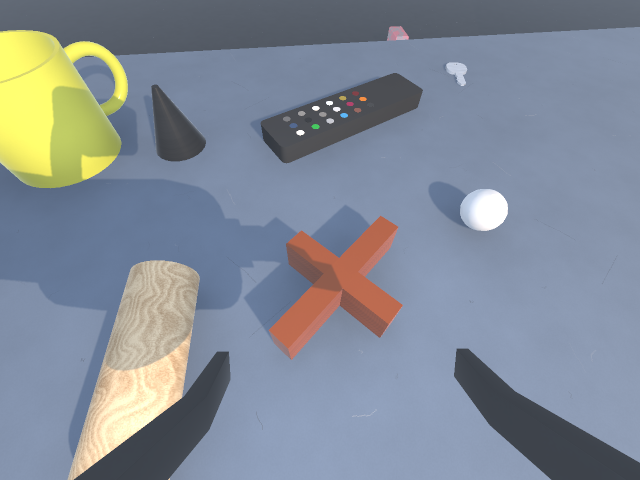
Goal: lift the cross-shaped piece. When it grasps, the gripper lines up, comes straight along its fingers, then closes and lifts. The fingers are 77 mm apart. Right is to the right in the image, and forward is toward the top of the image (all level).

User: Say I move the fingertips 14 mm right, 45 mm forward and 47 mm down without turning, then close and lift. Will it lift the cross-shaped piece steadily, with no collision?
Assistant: No.
